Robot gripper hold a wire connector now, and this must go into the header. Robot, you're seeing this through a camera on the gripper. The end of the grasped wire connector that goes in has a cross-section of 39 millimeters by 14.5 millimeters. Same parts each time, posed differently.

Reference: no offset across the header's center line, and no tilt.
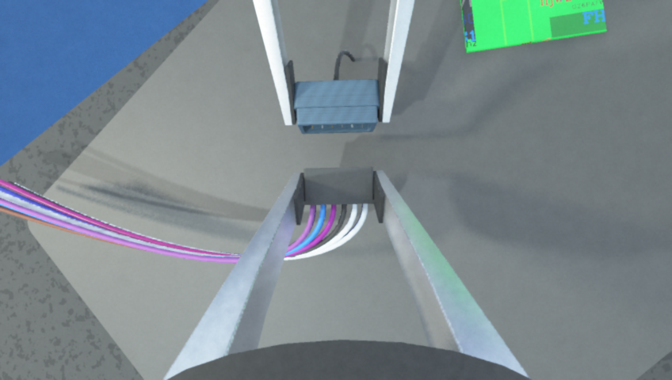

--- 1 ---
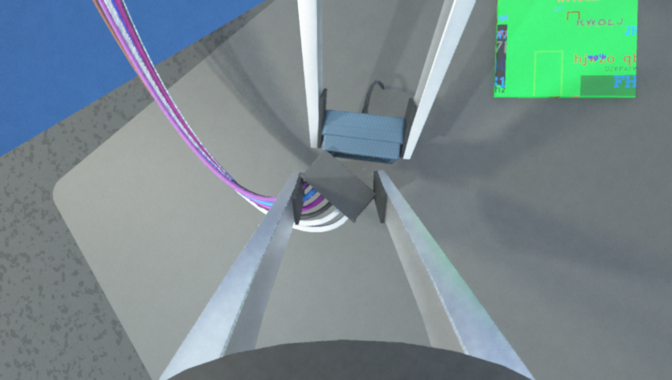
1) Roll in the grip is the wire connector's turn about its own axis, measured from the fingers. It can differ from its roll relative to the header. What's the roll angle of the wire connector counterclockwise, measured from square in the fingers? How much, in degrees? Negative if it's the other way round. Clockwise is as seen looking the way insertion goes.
1
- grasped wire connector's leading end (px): (350, 172)
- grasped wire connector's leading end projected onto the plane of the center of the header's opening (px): (352, 154)

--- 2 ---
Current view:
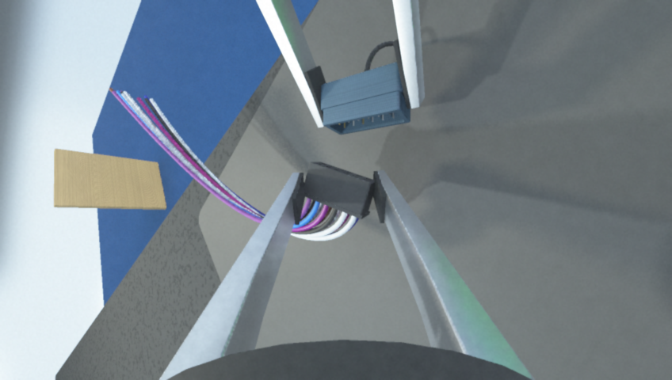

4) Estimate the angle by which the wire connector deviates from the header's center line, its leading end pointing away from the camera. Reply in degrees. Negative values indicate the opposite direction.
-19

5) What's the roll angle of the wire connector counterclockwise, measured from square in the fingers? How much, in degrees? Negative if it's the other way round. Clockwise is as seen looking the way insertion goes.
25
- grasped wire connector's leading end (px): (343, 171)
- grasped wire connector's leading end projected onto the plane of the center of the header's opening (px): (344, 128)

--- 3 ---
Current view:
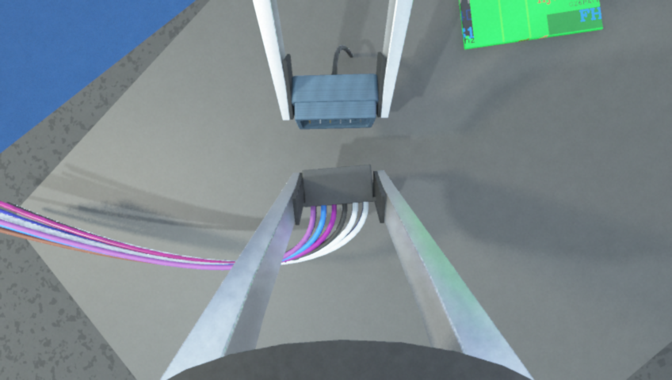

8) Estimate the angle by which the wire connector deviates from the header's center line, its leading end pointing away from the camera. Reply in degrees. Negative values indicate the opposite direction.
1

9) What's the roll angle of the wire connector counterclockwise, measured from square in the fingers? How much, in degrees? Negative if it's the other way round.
0
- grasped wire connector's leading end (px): (336, 169)
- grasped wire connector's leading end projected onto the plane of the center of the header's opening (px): (335, 125)

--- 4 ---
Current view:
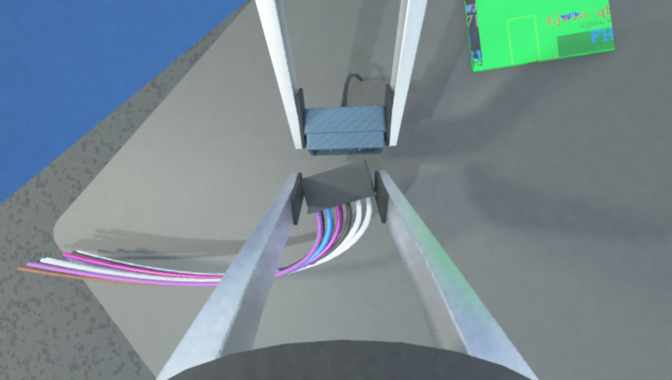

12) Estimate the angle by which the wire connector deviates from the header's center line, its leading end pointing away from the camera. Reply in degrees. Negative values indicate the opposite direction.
-3

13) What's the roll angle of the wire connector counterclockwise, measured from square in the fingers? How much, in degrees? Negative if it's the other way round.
9
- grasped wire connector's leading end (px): (333, 170)
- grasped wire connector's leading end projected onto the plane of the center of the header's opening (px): (333, 149)

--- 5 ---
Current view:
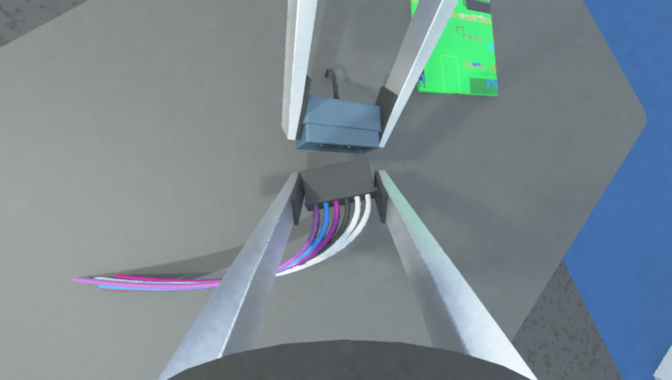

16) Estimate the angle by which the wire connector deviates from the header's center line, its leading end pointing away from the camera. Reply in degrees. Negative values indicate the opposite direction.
15

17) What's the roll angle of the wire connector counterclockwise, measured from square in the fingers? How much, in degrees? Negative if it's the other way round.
1
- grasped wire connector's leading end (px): (334, 168)
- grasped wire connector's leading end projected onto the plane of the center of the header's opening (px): (334, 150)

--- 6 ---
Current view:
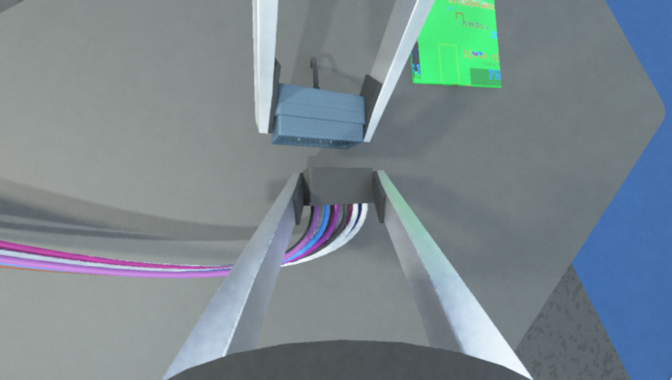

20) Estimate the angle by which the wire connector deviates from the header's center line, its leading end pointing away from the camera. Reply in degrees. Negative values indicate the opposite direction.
-1

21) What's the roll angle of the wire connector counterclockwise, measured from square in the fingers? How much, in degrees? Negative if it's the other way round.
-23
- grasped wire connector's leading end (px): (338, 169)
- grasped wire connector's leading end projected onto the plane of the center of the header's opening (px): (337, 149)

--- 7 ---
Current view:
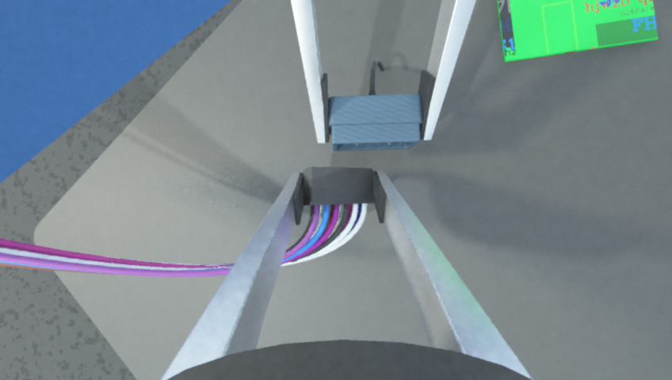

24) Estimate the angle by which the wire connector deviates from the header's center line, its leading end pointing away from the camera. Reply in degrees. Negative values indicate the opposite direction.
0

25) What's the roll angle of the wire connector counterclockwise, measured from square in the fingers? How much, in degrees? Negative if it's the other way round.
-24
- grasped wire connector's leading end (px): (338, 169)
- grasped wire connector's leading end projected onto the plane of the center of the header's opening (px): (337, 151)
